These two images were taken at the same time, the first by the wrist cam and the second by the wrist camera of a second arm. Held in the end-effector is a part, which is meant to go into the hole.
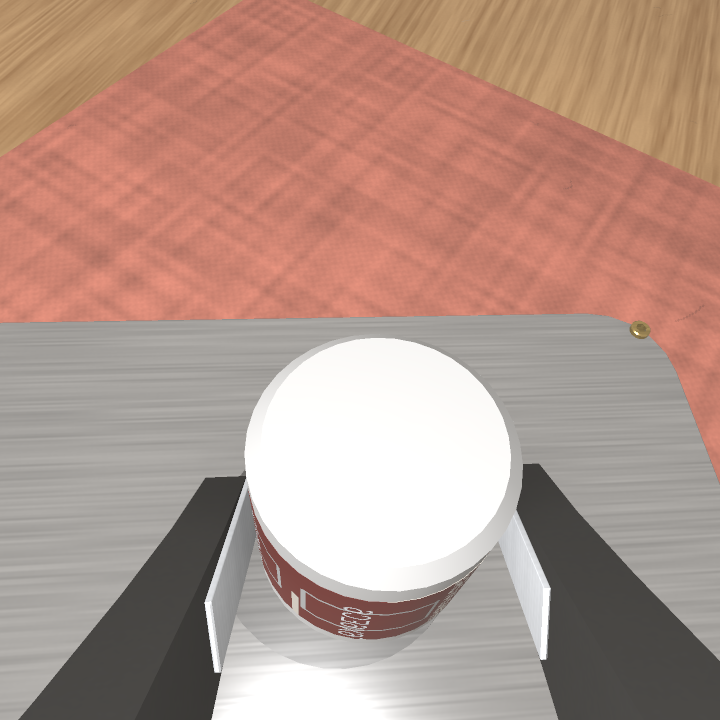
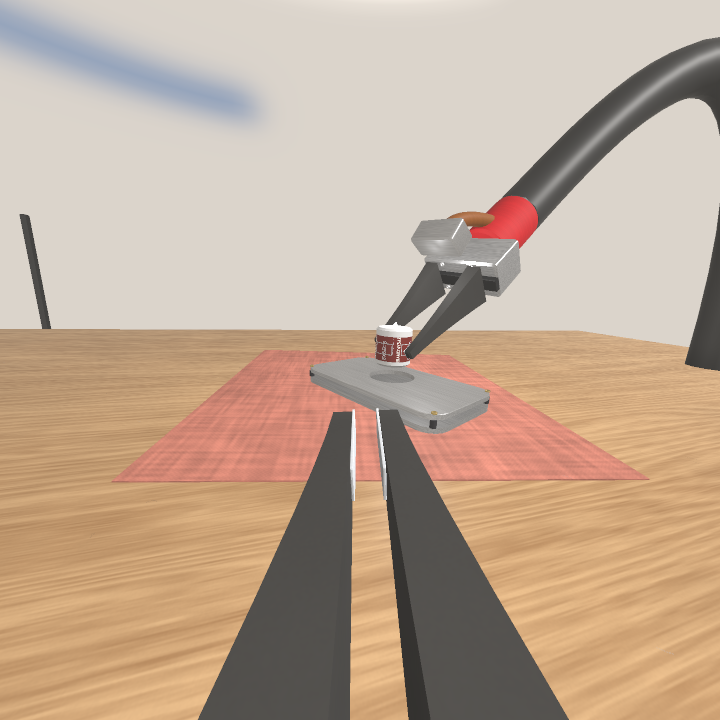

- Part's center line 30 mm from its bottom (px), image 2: (394, 332)
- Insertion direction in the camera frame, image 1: [-0.08, 0.54, 0.84]
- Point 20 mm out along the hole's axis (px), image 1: (344, 496)
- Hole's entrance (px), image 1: (338, 536)
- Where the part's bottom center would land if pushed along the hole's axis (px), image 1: (358, 554)
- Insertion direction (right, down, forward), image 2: [-0.04, 0.97, 0.23]
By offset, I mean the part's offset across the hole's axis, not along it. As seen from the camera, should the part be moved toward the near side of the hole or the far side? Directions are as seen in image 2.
near
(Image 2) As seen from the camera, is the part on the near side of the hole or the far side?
far
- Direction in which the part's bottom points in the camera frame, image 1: [-0.07, 0.54, 0.84]
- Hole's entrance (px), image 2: (391, 376)
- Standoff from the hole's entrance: 11.2 mm
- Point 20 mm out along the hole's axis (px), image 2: (393, 355)
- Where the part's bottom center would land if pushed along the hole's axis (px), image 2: (391, 374)
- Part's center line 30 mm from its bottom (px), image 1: (382, 459)
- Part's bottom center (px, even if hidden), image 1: (363, 534)
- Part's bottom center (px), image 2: (392, 363)
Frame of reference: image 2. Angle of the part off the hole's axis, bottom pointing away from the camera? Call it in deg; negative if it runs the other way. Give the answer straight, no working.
0
